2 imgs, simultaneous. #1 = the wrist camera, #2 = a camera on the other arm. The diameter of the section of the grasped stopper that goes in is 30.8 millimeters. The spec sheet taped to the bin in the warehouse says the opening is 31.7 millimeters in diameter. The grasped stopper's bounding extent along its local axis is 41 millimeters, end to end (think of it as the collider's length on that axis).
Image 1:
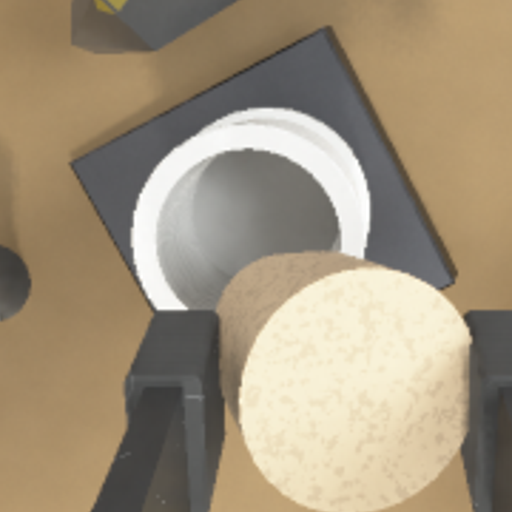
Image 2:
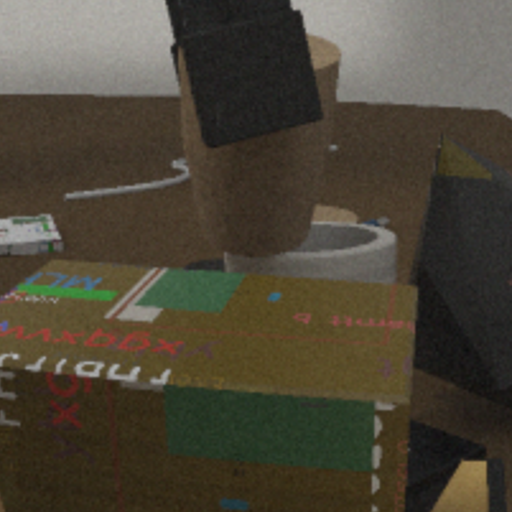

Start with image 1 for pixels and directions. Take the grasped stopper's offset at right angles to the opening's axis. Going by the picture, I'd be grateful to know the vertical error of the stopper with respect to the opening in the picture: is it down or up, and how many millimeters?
Down, 13.3 mm

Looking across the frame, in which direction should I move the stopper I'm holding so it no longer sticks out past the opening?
To the left.

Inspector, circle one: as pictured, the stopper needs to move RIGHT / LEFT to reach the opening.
Left

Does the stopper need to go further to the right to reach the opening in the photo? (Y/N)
N

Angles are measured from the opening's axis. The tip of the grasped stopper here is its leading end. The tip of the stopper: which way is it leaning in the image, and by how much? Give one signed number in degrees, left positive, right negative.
18°
